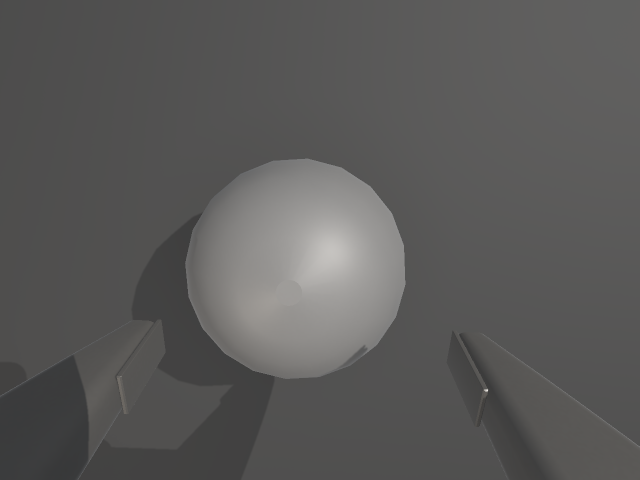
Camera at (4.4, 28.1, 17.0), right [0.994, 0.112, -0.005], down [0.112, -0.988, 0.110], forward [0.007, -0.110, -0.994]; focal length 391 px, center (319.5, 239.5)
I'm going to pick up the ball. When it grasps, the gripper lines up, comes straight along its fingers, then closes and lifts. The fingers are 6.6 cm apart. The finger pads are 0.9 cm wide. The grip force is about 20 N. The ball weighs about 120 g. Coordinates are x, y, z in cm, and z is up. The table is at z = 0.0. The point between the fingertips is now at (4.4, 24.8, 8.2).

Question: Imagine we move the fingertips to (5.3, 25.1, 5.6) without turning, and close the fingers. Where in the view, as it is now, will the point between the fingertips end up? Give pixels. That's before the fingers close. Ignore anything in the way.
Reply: (340, 302)

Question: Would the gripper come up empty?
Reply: Yes

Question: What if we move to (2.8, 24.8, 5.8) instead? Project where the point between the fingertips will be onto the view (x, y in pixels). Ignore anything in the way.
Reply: (255, 304)

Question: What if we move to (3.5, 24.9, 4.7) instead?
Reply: (282, 293)

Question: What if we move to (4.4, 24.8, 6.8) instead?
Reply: (308, 321)

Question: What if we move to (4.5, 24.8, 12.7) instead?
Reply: (298, 478)

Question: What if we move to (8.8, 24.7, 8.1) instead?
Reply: (491, 363)

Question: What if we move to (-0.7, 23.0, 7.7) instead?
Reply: (95, 380)

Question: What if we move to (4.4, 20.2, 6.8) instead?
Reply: (290, 477)

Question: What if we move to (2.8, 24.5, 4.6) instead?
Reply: (260, 302)
